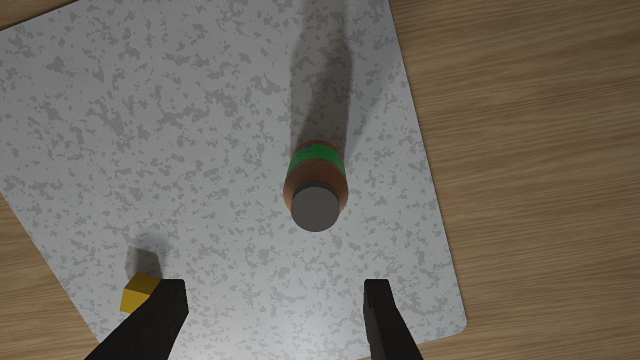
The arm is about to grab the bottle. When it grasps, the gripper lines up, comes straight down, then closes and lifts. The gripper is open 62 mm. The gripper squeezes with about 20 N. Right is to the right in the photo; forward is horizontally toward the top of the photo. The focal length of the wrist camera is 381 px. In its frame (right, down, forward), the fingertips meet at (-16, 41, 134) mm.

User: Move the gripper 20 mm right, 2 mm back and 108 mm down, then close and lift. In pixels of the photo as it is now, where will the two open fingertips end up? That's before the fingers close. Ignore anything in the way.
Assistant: (277, 191) and (377, 190)

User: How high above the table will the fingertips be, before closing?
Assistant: 62 mm

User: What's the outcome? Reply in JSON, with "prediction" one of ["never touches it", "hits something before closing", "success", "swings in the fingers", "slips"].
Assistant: {"prediction": "success"}

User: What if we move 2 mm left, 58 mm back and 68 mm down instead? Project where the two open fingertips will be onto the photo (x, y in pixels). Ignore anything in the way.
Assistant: (234, 308) and (343, 308)

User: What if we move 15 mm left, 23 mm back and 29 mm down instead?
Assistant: (182, 297) and (321, 297)

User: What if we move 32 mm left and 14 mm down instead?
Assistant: (116, 273) and (276, 273)

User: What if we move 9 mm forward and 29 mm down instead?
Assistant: (207, 234) and (356, 234)

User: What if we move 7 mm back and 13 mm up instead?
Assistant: (176, 339) and (365, 339)

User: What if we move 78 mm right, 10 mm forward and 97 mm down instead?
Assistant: (374, 178) and (480, 178)
